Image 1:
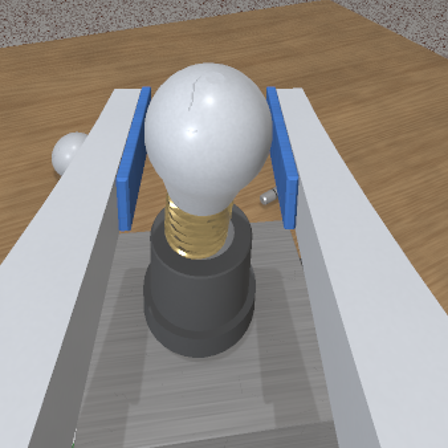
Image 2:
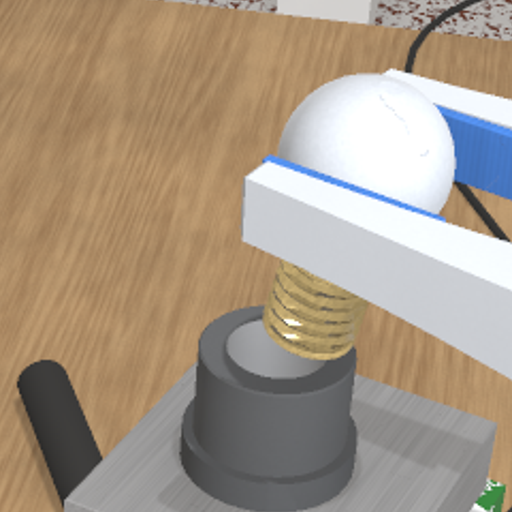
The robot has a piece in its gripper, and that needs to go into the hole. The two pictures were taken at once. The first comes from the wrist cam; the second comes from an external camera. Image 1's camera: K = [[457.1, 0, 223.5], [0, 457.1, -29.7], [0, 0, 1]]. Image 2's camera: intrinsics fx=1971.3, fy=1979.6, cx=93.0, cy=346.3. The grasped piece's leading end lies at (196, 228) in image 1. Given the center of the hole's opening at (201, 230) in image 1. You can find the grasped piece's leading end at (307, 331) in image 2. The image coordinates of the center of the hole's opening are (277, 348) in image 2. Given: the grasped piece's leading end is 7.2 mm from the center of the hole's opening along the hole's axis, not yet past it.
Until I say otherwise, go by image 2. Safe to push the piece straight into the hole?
Not yet. Swing the piece's top 10° to the left, pivoting on its lower end. Move the piece 0.49 cm to the left and 0.44 cm away from the viewer. Then push it straight in.
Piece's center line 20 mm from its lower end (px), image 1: (202, 175)
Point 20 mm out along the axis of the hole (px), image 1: (203, 170)
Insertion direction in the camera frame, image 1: [-0.04, 0.96, 0.28]
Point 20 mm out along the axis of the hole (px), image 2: (287, 253)
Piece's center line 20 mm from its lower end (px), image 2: (339, 239)
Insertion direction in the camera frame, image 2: [-0.03, 0.82, 0.57]
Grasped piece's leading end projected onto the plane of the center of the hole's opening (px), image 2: (303, 365)
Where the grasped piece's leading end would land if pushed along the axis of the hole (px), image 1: (195, 250)
